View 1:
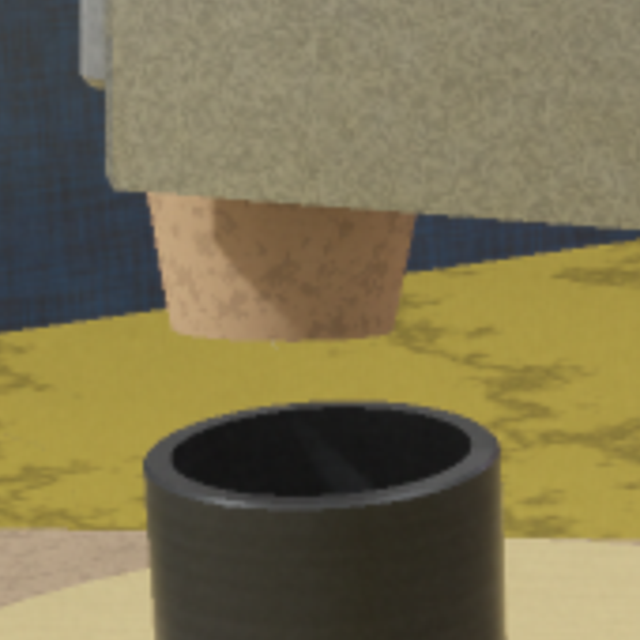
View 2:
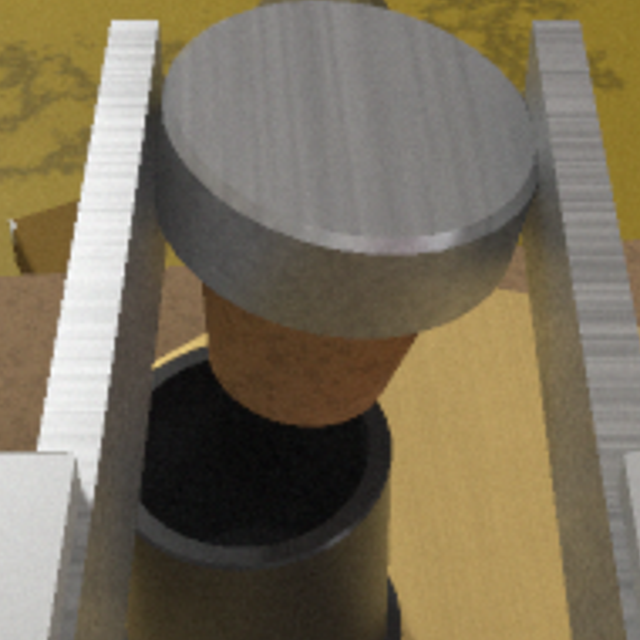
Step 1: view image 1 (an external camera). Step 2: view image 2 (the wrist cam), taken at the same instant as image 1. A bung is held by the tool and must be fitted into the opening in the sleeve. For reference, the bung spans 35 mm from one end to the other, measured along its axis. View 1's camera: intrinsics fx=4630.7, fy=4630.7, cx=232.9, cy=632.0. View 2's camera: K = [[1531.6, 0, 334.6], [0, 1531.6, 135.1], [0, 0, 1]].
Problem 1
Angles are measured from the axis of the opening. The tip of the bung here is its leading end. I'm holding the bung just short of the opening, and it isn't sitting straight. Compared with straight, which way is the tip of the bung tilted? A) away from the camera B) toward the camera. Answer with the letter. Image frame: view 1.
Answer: B
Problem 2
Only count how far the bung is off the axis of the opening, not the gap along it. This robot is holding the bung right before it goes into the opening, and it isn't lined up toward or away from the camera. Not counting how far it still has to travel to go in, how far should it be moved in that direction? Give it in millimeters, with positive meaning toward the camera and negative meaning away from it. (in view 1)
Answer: +7.1 mm
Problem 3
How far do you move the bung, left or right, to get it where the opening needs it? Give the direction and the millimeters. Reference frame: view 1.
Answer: 2.9 mm right
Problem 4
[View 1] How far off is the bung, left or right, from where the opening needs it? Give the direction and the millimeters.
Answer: 2.9 mm left
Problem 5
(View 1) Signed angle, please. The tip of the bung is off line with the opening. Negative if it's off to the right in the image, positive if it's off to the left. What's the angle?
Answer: 3°
